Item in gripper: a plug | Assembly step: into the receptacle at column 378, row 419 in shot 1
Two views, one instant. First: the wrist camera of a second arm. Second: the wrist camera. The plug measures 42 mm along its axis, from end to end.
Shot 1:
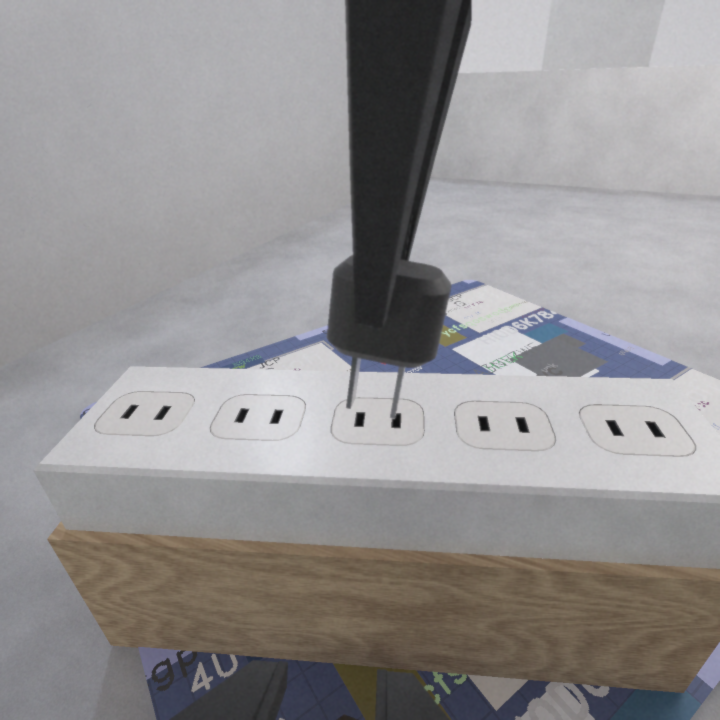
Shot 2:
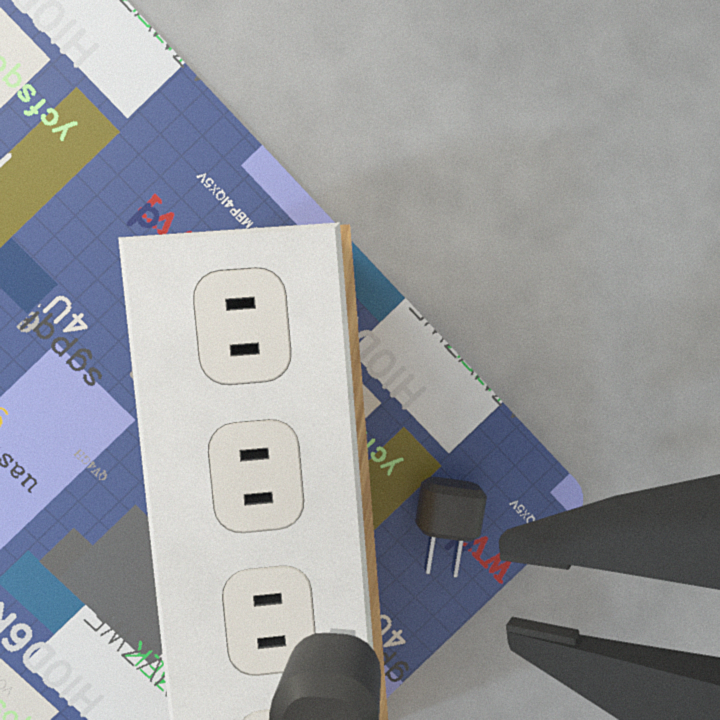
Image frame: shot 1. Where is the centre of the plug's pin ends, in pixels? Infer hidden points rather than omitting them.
(371, 408)
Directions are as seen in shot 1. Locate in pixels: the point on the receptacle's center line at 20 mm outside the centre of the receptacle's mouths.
(377, 371)
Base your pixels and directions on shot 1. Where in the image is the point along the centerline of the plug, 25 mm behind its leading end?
(384, 329)
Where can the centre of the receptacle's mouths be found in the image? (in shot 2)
(269, 621)
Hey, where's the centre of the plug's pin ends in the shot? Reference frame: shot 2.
(341, 657)
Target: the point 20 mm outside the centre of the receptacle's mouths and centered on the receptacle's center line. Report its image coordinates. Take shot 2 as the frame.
(261, 663)
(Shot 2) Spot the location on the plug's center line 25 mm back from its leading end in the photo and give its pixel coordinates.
(330, 712)
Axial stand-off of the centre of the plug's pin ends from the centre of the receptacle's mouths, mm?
21 mm
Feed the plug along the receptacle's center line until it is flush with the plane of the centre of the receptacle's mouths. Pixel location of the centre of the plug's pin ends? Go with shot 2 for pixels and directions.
(340, 614)
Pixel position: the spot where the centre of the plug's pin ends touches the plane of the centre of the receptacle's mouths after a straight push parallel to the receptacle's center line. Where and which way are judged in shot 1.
(373, 461)
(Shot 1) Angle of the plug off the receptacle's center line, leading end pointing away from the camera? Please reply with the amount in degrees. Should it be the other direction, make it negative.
-5
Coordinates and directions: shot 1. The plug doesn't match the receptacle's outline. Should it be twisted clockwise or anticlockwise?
anticlockwise
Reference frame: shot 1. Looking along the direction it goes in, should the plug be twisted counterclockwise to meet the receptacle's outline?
Yes.
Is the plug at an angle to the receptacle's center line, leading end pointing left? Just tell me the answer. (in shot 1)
Yes
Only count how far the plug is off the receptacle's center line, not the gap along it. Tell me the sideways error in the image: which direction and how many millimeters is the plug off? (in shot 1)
Left, 2 mm
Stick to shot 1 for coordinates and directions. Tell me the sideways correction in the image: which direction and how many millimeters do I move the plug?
Right, 2 mm
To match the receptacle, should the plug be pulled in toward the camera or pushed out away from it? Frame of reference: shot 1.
Pushed out
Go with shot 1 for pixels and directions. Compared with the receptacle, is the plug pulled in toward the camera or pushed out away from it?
Pulled in
